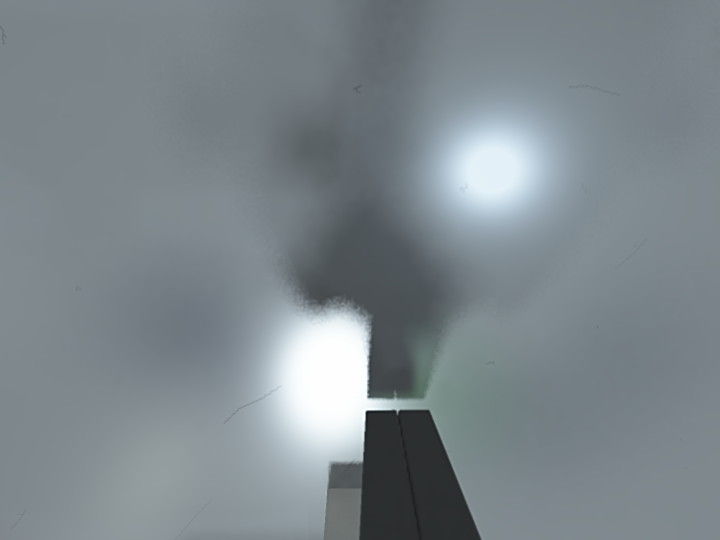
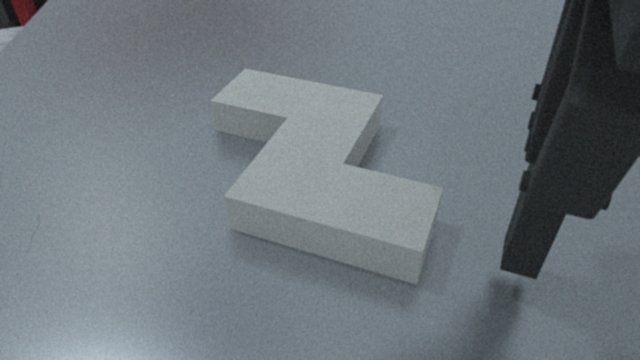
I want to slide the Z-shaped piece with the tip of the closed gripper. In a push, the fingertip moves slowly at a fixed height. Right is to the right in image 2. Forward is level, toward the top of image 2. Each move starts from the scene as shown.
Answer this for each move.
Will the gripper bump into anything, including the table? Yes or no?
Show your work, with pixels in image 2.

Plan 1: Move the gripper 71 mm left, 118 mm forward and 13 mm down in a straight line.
Path of the gripper's tip: (520, 256) to (294, 91)
Height above the table: 10 mm to -3 mm
After 28 mm, a finger hits the Z-shaped piece at (438, 205).
Answer: Yes

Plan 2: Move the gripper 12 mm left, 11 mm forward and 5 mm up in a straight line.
Path of the gripper's tip: (520, 256) to (474, 219)
Height above the table: 10 mm to 14 mm
Nothing is in the way.
Answer: No

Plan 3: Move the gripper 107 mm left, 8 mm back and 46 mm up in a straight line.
Path of the gripper's tip: (520, 256) to (104, 146)
Height above the table: 10 mm to 55 mm
Nothing is in the way.
Answer: No
